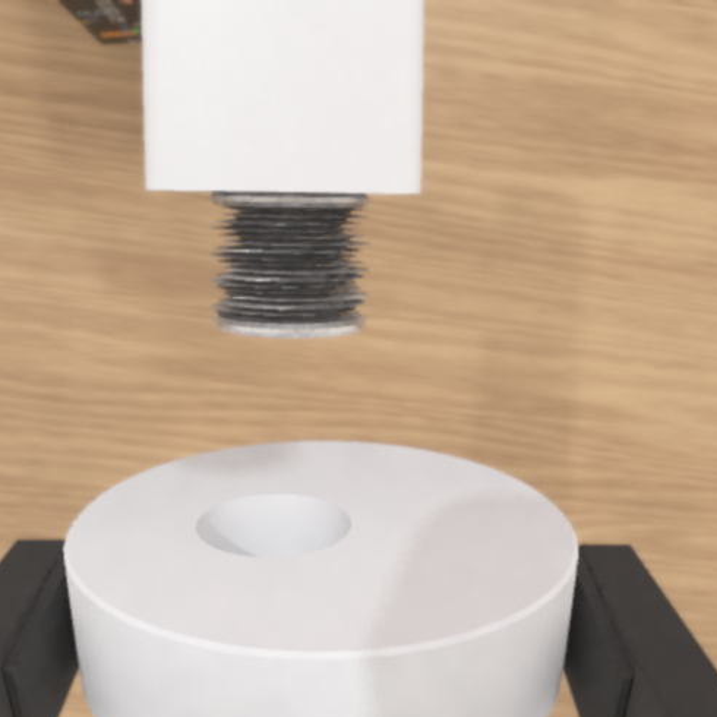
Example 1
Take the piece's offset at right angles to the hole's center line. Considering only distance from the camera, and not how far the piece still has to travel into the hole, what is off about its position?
It is too close to the camera
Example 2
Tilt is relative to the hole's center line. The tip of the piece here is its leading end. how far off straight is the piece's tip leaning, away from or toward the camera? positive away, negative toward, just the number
-3°
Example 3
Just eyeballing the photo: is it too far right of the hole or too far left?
It's too far right.
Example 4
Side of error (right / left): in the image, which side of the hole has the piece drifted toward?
Right
